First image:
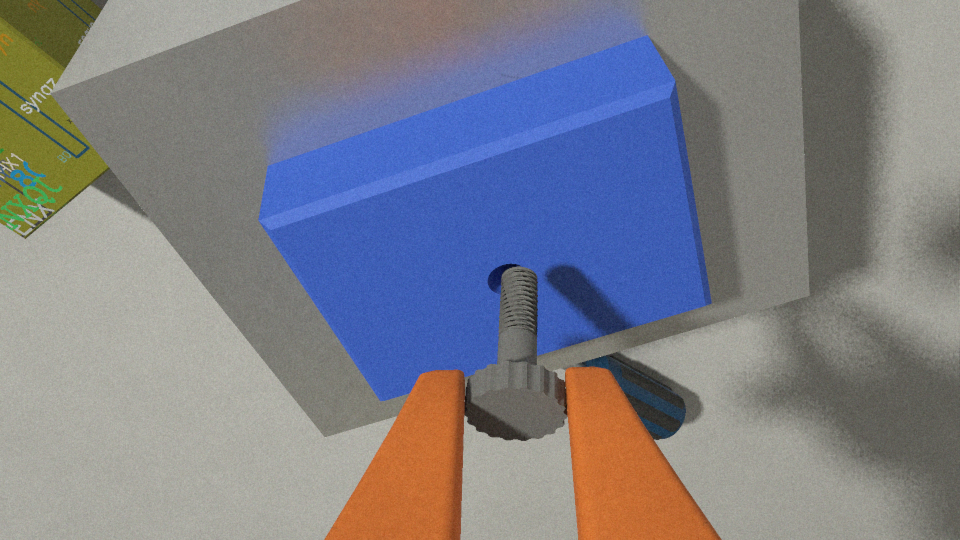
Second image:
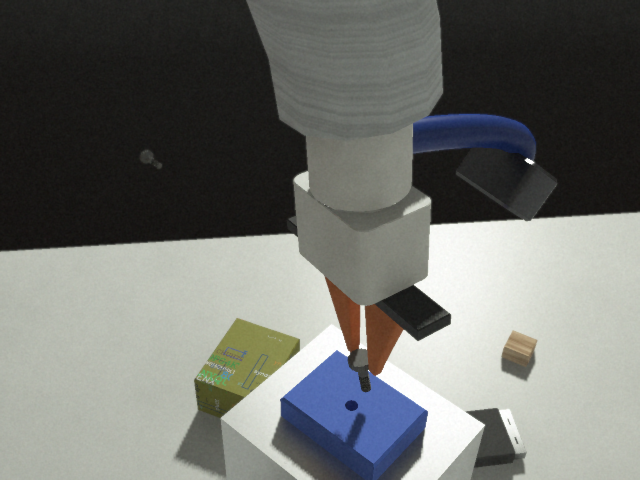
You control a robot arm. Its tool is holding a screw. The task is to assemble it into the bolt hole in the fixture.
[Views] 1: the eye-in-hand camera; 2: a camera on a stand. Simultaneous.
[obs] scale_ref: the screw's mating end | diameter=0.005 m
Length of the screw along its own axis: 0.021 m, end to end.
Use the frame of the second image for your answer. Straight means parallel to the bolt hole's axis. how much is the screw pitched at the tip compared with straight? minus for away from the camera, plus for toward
+3.3°

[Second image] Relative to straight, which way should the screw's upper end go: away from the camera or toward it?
Its upper end should go toward the camera.

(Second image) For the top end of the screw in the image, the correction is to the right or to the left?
right

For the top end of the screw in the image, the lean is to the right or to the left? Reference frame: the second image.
left

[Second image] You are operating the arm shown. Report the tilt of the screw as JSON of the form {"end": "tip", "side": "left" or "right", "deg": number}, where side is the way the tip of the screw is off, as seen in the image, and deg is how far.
{"end": "tip", "side": "right", "deg": 11.3}

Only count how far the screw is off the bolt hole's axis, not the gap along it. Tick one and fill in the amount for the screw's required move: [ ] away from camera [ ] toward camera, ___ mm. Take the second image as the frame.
Toward camera, 4 mm

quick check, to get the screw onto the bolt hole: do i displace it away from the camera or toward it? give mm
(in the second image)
toward the camera, 4 mm

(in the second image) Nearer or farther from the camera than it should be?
farther

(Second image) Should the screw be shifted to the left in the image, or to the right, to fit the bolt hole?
It should be shifted to the left.

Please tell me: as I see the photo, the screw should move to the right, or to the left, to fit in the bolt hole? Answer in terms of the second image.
To the left

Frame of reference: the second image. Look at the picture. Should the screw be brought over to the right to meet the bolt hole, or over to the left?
left
